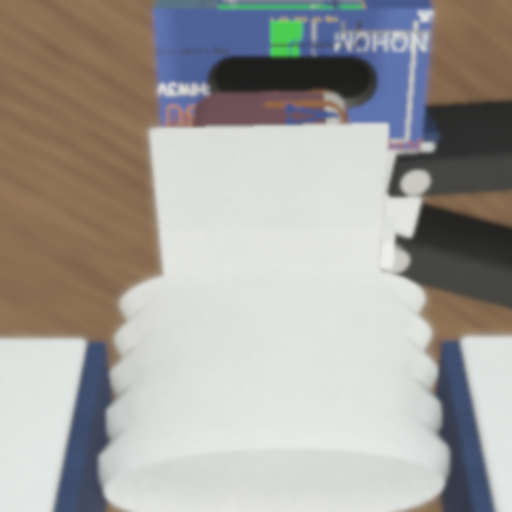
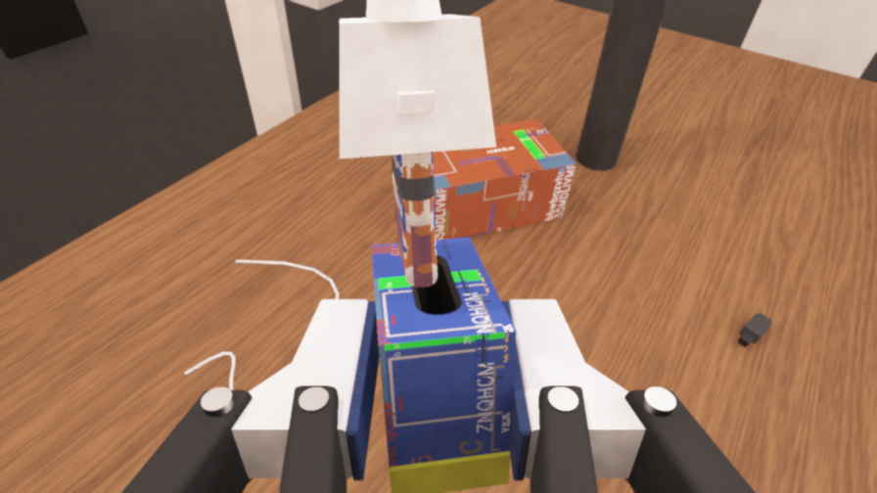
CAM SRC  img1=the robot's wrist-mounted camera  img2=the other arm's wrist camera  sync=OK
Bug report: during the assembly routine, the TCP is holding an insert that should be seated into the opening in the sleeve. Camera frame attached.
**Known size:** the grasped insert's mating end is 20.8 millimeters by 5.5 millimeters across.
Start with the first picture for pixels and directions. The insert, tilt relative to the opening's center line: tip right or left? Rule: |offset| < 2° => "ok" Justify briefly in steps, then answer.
Tip at (270, 109)
50 mm back along its center line: (273, 353)
If it were straight, that would be at (270, 349)
The difference has a component of 2.5 px right
At about 9.95 px/mm, that's 2.5 / 9.95 = 0.3 mm
Its tail end leans asin(0.3 / 50) = 0° that way
So: ok

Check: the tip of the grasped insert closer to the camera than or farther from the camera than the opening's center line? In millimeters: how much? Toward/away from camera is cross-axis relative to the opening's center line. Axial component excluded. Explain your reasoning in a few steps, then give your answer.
The first picture: tip at (270, 109), opening at (292, 82)
The second picture: tip at (416, 261), opening at (432, 281)
Let g be the gap along the axis, d the offset away from the first picture's camera, and s the offset to the right in the first picture
s ≈ -3.1 mm
In the first picture it looks 3.5 mm out along the axis: 0.46 g + 0.89 d + 0.02 s = 3.5
In the second picture it looks 3.8 mm out along the axis: 0.88 g - 0.06 d - 0.48 s = 3.8
Solving: g = 2.8 mm, d = 2.6 mm
So: 2.6 mm farther

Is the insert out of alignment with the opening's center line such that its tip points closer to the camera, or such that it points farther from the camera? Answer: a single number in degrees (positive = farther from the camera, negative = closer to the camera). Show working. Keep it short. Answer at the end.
Tip at (270, 109)
50 mm back along its center line: (273, 353)
If it were straight, that would be at (270, 349)
The difference has a component of 4.1 px farther from the camera
At about 7.57 px/mm, that's 4.1 / 7.57 = 0.5 mm
Its tail end leans asin(0.5 / 50) = 1° that way, so its tip points closer to the camera
So: -1

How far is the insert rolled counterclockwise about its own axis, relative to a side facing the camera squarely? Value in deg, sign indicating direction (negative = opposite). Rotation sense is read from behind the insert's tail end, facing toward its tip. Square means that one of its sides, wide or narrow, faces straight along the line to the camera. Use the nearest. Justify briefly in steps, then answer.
Across its tip, its midline runs from (198, 110) to (342, 107)
Square to the camera, that would run from (198, 109) to (342, 108)
So it's rolled about 1° counterclockwise
So: +1
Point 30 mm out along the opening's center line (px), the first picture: (296, 202)
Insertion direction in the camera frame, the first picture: [-0.02, -0.59, 0.81]
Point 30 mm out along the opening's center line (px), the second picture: (427, 118)
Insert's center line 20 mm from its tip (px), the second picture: (410, 157)
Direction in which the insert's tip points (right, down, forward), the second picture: [0.03, 0.90, 0.43]
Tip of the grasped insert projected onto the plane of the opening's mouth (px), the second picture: (416, 275)
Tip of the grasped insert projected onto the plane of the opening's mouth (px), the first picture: (270, 99)
